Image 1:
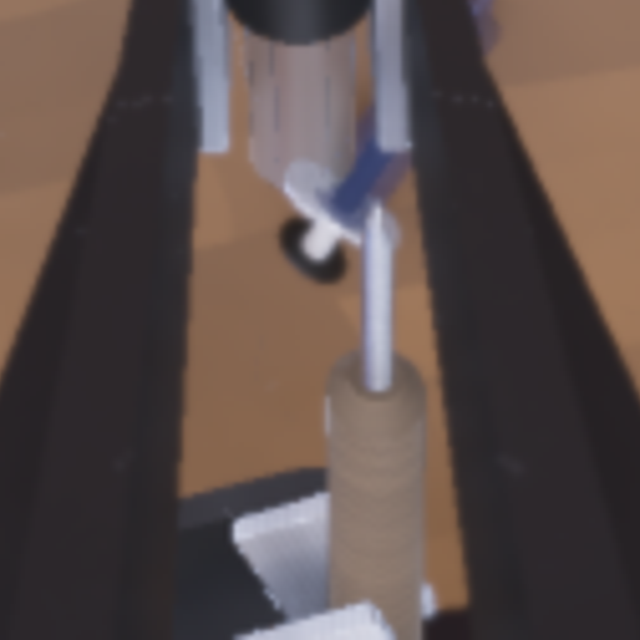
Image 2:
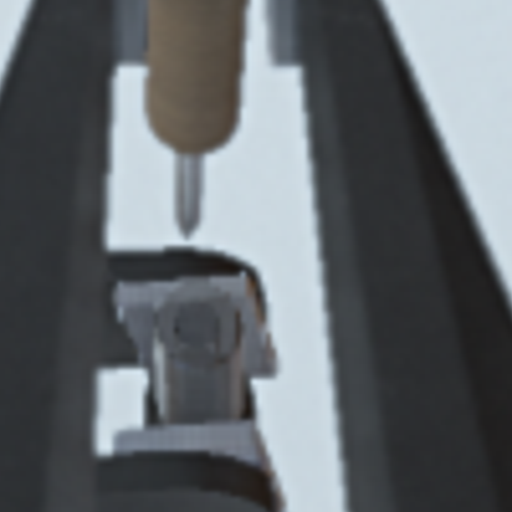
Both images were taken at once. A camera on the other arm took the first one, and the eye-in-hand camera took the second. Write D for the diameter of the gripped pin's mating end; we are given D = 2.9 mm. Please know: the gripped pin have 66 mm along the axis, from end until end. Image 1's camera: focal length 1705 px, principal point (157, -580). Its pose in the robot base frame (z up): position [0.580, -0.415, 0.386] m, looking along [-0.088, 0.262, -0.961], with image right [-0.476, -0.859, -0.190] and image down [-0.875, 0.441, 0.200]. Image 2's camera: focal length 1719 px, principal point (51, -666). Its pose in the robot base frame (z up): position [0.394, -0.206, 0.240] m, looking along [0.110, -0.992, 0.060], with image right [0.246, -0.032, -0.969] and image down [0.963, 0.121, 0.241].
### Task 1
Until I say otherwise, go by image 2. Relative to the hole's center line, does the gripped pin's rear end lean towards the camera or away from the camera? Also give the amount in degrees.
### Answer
Towards, 1°

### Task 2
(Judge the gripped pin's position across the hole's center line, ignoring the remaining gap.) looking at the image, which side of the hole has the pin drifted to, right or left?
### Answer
left

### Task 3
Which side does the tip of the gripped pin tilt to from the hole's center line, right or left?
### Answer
Left

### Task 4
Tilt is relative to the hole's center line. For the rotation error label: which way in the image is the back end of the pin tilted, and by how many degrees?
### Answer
Right, 2°

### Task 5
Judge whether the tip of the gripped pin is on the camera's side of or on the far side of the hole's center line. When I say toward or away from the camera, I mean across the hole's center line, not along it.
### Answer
Far side

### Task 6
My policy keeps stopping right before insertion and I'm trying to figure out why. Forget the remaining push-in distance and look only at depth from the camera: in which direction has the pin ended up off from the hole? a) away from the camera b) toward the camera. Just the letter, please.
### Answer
a
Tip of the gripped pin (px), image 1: (376, 205)
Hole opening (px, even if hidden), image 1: (303, 155)
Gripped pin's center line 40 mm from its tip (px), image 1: (375, 520)
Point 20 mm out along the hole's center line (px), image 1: (310, 333)
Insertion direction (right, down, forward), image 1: [-0.06, -0.93, -0.36]
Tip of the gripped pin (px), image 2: (186, 238)
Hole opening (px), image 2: (197, 324)
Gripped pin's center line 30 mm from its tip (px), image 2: (194, 62)
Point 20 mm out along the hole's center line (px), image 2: (194, 212)
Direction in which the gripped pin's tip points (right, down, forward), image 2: [0.02, 0.82, 0.57]
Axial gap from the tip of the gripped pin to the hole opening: 4.5 mm
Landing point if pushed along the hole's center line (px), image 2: (187, 263)
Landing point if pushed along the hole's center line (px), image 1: (376, 162)
